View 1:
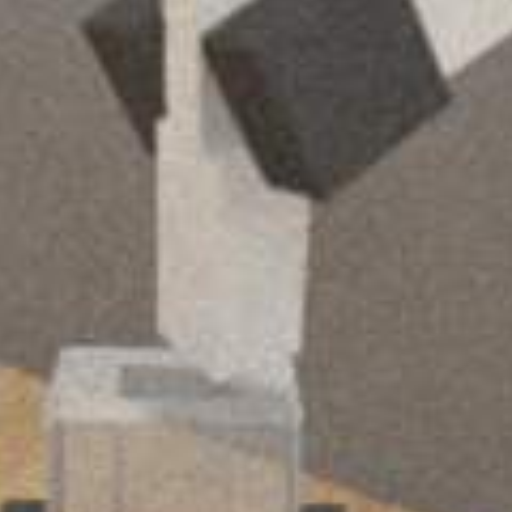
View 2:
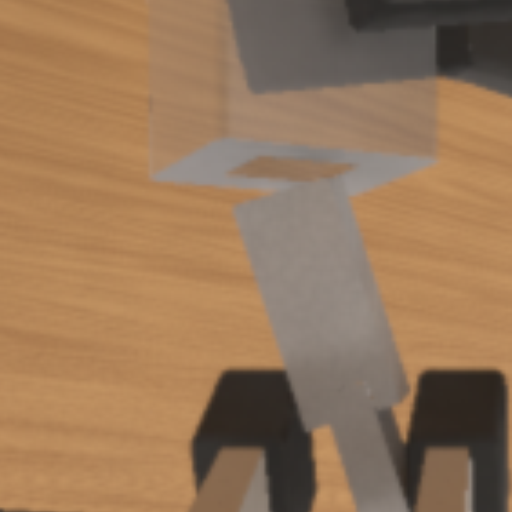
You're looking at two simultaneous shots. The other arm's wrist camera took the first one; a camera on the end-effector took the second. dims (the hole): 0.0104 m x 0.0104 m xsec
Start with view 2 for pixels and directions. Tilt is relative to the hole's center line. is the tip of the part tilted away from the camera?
no
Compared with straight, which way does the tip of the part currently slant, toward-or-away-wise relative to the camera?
Toward the camera
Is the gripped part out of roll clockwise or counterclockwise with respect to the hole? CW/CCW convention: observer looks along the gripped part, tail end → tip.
Counterclockwise
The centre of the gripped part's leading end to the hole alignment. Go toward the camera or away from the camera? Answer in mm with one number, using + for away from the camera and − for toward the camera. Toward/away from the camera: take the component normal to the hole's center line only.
5.5
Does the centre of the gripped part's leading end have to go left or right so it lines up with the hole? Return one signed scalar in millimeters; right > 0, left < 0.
0.3
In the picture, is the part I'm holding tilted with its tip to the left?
Yes
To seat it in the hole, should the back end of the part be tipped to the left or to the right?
left
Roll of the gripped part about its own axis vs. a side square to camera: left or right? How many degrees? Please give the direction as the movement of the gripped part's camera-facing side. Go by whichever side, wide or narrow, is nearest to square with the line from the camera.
10° left
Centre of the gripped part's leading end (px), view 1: (228, 343)
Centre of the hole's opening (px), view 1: (174, 382)
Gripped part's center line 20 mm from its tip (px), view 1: (234, 151)
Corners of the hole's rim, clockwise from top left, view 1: (120, 365), (230, 366), (232, 400), (115, 399)
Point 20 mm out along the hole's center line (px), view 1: (176, 166)
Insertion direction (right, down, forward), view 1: [-0.01, 0.94, 0.33]
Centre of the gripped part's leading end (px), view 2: (288, 191)
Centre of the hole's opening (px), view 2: (291, 170)
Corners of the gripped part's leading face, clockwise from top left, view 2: (234, 205), (325, 176), (339, 178), (253, 204)
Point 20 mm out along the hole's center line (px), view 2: (293, 372)
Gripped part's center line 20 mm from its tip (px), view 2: (353, 391)
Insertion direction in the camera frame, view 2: [-0.02, -1.00, 0.03]
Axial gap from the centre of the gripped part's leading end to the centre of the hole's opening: 3.1 mm
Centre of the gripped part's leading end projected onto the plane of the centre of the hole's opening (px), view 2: (288, 158)
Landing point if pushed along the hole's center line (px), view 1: (228, 375)
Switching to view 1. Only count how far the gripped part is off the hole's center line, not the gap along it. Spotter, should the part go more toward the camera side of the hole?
Yes
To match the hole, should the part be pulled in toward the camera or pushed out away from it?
Pulled in
